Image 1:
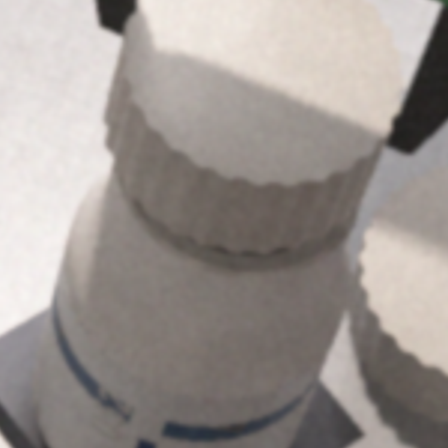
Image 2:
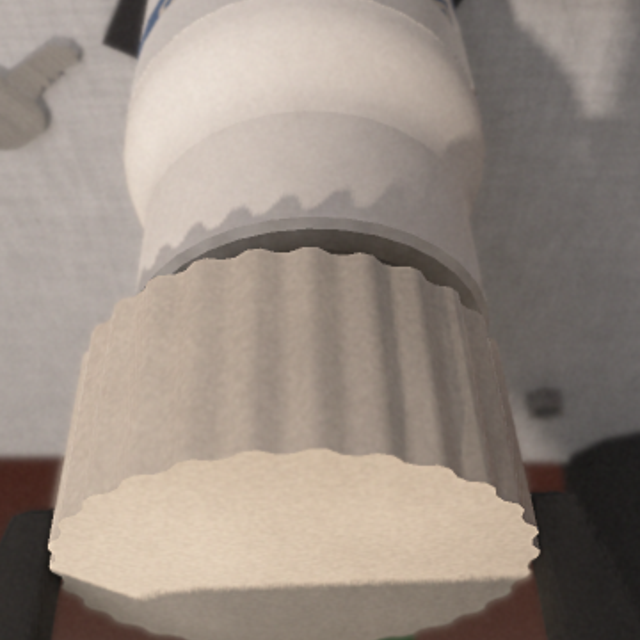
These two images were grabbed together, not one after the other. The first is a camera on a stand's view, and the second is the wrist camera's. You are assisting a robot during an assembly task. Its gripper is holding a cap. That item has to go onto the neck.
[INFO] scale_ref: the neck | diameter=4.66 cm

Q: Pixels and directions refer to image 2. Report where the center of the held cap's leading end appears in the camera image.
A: x=292, y=391
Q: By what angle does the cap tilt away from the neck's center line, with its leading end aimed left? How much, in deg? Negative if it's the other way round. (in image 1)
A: 0
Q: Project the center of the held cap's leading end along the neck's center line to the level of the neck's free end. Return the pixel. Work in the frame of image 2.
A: x=291, y=344
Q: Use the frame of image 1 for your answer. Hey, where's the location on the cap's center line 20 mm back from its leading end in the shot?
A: x=260, y=74
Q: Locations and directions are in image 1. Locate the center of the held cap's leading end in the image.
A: x=239, y=135
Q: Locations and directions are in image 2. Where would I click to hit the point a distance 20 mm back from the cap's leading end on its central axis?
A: x=294, y=544
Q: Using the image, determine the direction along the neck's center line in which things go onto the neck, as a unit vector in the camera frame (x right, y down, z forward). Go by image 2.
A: [-0.02, -0.78, 0.63]
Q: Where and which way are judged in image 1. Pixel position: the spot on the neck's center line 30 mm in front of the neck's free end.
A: x=271, y=78
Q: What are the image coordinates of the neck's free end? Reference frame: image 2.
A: x=310, y=350
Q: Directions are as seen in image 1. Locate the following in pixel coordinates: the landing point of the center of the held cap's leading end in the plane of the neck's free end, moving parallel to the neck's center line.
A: x=232, y=156
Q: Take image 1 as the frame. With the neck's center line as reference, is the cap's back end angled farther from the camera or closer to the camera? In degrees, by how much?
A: 0°
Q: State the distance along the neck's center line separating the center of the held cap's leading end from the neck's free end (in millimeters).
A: 7.3 mm
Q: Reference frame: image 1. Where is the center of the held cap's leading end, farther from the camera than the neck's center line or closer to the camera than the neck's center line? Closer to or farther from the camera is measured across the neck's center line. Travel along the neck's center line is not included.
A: Farther
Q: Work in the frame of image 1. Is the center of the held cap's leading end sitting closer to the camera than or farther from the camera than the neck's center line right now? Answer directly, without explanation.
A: Farther
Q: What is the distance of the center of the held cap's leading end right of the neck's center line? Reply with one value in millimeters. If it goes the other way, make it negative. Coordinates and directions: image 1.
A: -2.2
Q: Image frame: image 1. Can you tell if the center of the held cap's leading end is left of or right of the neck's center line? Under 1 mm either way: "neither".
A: Left
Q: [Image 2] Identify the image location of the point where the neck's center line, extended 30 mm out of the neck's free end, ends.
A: x=317, y=574
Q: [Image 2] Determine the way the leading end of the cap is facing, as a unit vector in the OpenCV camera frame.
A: [-0.02, -0.77, 0.63]
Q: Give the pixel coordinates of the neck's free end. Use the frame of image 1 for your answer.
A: x=241, y=167
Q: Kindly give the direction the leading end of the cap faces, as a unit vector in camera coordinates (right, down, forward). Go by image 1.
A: [-0.10, 0.48, 0.87]
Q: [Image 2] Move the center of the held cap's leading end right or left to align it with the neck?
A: Right
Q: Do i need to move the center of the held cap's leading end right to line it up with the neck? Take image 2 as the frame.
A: Yes
